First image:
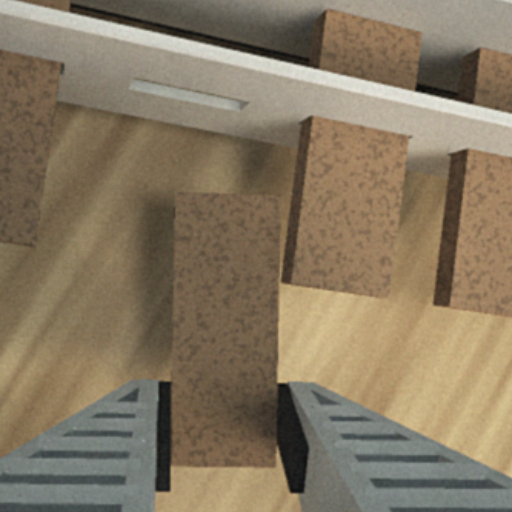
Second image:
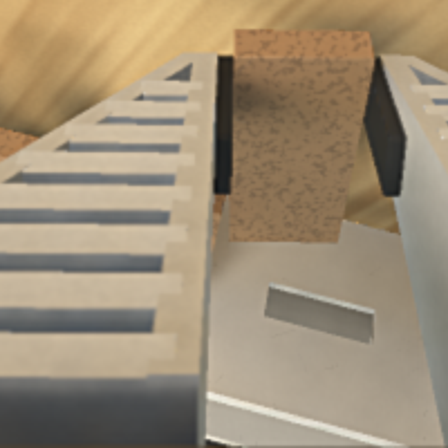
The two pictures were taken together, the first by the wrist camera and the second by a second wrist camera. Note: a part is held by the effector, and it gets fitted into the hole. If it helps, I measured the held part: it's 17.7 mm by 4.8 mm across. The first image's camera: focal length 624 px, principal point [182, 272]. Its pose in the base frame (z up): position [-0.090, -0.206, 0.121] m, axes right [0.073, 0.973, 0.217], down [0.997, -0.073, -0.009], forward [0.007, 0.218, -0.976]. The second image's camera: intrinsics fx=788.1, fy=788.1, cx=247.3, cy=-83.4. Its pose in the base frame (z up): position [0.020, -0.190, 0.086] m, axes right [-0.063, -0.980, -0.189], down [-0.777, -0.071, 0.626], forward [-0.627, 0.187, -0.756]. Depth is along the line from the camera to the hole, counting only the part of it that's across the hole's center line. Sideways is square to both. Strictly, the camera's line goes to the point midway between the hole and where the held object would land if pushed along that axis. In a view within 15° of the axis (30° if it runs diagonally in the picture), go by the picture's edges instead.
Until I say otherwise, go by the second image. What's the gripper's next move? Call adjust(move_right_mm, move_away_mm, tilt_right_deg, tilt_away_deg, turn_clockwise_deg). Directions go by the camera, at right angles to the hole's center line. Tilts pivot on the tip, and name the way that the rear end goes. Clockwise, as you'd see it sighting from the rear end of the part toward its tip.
adjust(11.0, -2.9, 7, 1, 11)

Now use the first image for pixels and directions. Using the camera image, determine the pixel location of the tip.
[226, 195]

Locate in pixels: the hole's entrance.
[189, 95]

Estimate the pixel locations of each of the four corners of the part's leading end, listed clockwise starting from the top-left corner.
[175, 192], [280, 194], [275, 198], [175, 195]

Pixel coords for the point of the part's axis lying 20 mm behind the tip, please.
[224, 311]

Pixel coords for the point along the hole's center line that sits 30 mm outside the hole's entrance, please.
[163, 280]

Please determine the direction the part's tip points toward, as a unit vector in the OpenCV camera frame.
[0.02, -1.00, 0.01]

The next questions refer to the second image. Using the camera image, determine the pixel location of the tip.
[282, 228]

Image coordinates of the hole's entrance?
[320, 313]

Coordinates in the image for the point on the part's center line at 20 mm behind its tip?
[290, 159]

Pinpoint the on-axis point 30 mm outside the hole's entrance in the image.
[362, 227]

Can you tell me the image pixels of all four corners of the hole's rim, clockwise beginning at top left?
[269, 281], [375, 309], [373, 345], [263, 316]

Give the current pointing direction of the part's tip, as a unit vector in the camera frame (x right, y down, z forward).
[-0.03, 0.77, 0.64]

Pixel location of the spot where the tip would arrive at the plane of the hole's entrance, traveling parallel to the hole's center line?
[269, 267]

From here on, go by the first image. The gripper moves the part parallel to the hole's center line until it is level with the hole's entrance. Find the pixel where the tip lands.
[237, 116]

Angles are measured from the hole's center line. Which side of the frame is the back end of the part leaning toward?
Right

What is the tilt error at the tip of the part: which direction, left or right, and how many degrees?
Left, 7°
